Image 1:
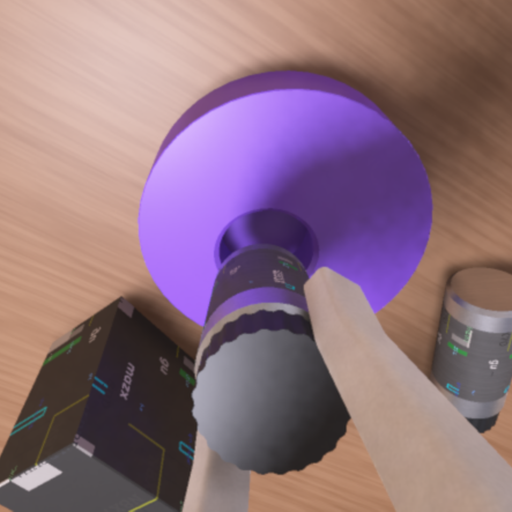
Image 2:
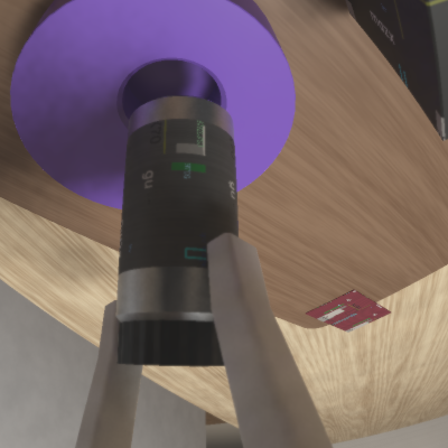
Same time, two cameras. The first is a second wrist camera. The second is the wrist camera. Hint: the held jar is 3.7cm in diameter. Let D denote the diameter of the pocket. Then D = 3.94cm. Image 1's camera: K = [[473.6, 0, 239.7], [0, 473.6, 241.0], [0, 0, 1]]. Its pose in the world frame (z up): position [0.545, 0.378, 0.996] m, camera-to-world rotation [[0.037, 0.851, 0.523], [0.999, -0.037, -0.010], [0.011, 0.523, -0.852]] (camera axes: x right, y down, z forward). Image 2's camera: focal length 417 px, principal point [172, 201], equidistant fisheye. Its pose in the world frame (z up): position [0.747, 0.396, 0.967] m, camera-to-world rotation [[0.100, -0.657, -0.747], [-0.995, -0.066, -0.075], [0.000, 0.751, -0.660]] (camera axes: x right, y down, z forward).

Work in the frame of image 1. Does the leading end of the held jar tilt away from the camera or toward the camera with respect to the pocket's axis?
Away
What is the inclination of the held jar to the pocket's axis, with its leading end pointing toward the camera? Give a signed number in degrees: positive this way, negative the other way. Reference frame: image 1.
-20
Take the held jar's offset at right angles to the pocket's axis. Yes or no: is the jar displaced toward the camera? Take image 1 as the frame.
No
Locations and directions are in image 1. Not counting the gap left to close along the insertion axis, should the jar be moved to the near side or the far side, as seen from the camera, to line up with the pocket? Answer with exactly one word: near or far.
near
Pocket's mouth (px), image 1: [266, 255]
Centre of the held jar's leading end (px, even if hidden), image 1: [261, 289]
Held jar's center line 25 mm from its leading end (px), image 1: [263, 312]
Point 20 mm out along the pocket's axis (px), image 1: [269, 284]
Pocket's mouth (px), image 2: [171, 105]
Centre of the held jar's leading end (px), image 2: [181, 122]
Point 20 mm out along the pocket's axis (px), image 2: [171, 138]
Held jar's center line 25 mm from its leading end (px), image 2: [180, 186]
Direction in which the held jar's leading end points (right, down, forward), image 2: [0.02, -0.93, 0.37]
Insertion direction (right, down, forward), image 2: [0.00, -0.75, 0.66]
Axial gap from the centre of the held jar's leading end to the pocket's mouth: 16.6 mm
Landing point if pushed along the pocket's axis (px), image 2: [180, 96]
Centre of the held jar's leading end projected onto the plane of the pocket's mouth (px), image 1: [259, 264]
